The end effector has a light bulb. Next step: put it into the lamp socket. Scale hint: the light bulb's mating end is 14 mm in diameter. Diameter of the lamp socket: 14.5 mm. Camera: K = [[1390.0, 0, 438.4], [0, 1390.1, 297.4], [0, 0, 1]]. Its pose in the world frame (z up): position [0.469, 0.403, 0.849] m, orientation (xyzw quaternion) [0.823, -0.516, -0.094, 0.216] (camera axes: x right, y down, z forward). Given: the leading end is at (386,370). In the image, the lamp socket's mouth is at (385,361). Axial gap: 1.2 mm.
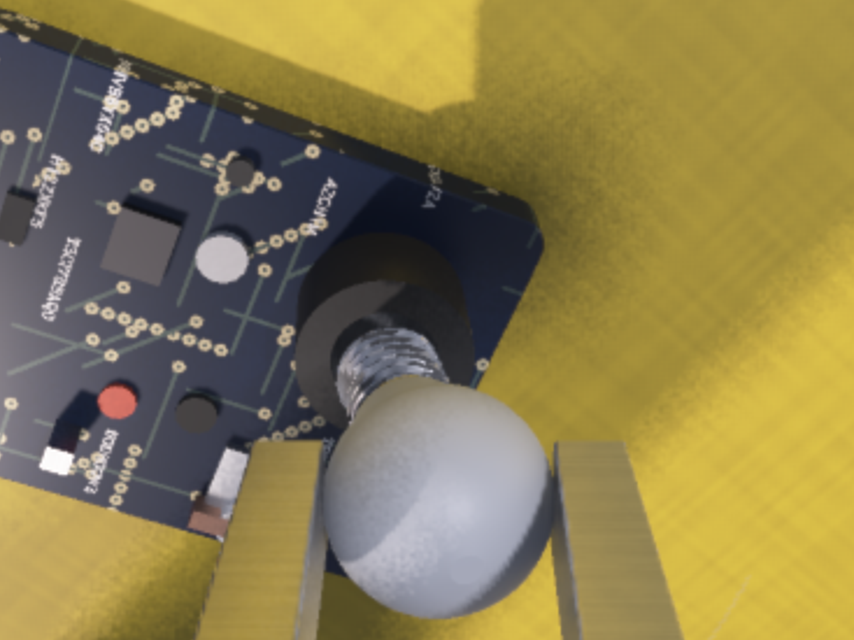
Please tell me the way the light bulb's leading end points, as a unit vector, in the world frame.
[-0.08, 0.14, -0.99]
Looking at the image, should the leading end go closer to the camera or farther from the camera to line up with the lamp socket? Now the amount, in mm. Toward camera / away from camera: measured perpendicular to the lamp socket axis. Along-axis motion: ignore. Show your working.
Leading end at (386,370), lamp socket at (385,361)
Gap along the axis ≈ 1.2 mm
Pushed straight in, it lands at (386,366)
Its miss has a component of 4.9 px farther from the camera
Scale that way ≈ 6.57 px/mm
Offset = 4.9 / 6.57 = 0.7 mm
Final answer: 0.7 mm closer
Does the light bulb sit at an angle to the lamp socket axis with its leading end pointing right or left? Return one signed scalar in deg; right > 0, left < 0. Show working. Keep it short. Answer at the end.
Leading end at (386,370)
30 mm back along its center line: (438,499)
If it were straight, that would be at (395,503)
The difference has a component of 43.1 px right
At about 8.87 px/mm, that's 43.1 / 8.87 = 4.9 mm
Its back end leans asin(4.9 / 30) = 9° that way, so its leading end points left
Final answer: -9
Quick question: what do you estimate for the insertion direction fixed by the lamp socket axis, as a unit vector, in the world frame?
[0.00, 0.00, -1.00]
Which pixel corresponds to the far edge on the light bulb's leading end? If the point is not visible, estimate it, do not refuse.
(389,413)
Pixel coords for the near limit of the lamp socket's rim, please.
(381,313)
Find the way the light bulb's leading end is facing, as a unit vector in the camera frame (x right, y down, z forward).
[-0.23, -0.44, 0.87]
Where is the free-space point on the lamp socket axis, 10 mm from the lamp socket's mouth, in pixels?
(387,400)
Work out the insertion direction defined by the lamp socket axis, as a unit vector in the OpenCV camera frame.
[-0.07, -0.45, 0.89]
